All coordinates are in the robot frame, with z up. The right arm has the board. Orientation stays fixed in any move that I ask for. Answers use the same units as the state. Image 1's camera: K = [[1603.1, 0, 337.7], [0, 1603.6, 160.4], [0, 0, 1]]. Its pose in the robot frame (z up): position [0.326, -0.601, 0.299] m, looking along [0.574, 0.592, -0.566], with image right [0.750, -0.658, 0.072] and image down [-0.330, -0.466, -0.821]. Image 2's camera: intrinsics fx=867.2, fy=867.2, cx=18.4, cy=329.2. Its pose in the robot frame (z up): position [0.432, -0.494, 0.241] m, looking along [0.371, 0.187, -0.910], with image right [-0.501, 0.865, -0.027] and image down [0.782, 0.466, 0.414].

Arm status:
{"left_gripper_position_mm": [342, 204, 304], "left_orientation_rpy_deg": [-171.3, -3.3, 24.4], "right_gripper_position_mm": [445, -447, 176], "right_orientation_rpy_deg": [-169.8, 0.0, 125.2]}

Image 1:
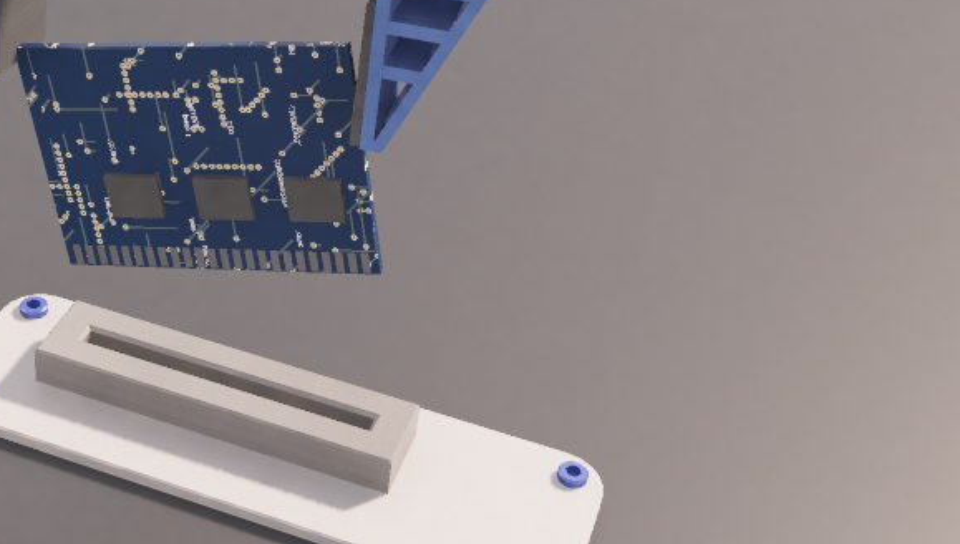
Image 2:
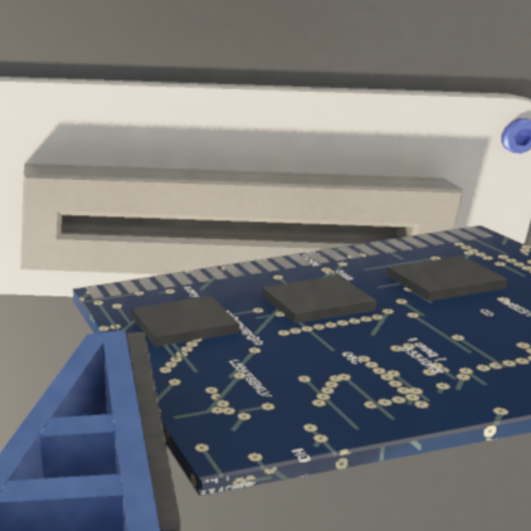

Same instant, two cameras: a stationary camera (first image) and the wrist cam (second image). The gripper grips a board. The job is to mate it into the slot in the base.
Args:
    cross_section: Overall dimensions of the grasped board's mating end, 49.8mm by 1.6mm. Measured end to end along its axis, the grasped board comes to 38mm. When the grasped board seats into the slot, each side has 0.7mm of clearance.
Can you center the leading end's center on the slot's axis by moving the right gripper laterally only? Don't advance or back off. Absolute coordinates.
[449, -444, 176]

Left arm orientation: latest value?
[-171.3, -3.3, 24.4]

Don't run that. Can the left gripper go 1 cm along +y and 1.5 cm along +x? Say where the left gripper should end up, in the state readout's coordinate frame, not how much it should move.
[357, 214, 304]
